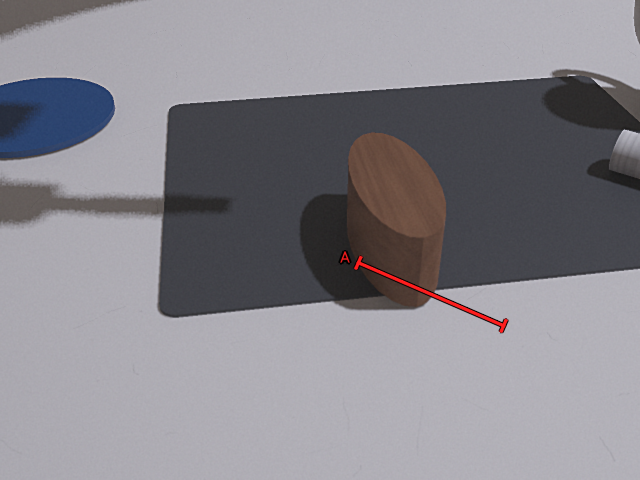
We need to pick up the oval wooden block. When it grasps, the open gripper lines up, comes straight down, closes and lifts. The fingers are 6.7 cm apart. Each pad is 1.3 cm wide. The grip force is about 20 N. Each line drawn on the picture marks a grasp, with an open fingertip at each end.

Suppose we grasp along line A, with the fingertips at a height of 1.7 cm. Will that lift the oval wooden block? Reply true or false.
false
